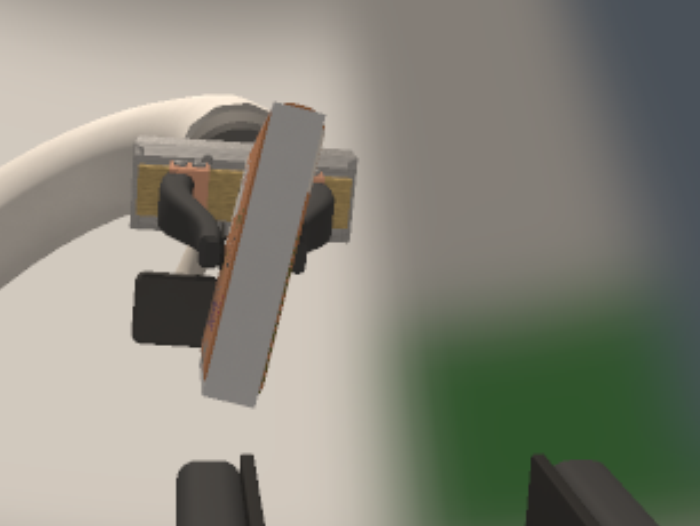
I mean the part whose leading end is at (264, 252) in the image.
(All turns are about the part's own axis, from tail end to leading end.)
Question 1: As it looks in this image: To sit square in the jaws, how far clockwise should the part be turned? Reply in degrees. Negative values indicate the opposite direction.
-10
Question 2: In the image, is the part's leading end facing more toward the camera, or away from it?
toward
